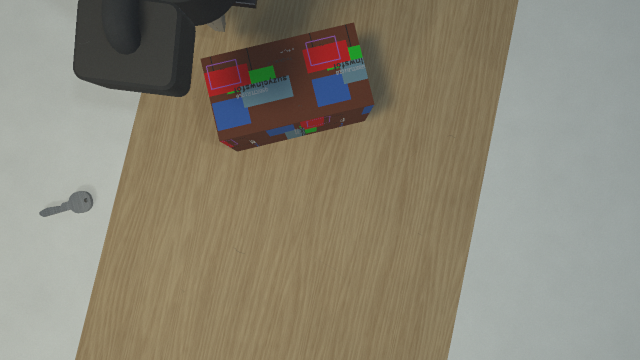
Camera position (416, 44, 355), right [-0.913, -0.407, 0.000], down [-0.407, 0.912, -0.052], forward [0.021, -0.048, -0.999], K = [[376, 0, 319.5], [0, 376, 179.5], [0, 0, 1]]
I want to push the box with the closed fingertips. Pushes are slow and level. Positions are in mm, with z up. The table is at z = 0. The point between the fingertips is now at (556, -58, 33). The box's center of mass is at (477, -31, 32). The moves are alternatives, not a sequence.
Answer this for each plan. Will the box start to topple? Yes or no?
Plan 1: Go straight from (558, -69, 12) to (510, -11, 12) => No
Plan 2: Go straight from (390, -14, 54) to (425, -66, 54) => No
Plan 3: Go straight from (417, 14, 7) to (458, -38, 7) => No
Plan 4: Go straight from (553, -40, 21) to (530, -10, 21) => No
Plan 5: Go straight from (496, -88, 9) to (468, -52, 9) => No
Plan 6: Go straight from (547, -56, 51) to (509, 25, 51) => No
